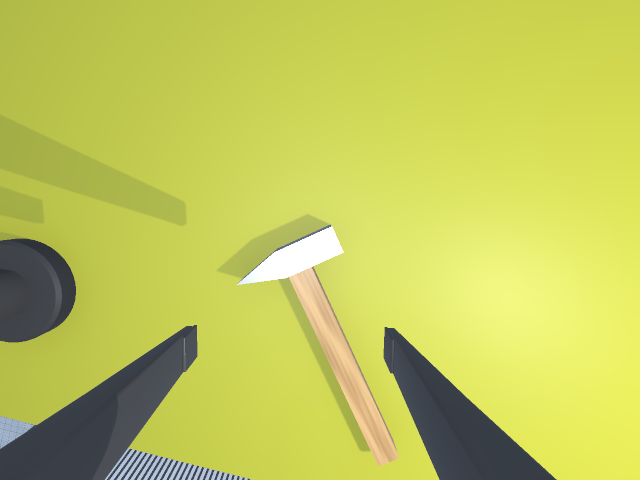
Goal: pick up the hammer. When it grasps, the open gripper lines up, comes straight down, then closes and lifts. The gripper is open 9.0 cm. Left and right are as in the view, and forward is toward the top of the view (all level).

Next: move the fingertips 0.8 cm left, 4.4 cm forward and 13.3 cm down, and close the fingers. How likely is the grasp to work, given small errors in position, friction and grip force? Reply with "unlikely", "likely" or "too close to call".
unlikely

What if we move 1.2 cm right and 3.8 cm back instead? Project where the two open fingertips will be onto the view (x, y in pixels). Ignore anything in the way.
[225, 414] and [406, 414]

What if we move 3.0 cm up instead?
[170, 372] and [399, 374]

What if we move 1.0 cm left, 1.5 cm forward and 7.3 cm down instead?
[219, 276] and [348, 277]
